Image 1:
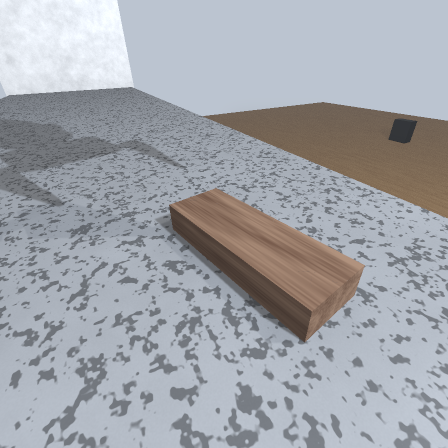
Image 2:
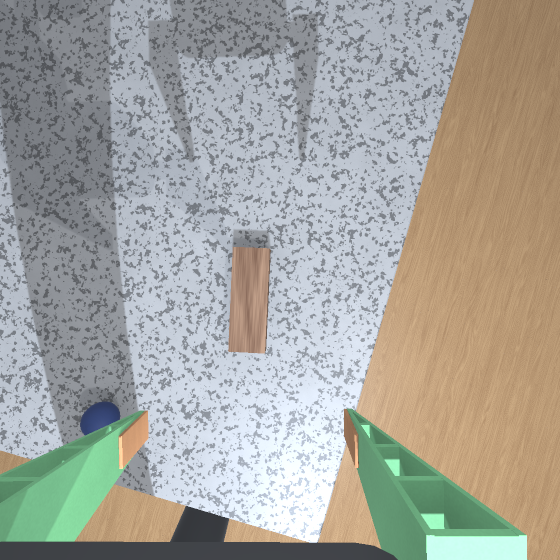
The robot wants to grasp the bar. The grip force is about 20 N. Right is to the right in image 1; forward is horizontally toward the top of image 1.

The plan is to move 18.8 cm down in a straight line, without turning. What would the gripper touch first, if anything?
Nothing
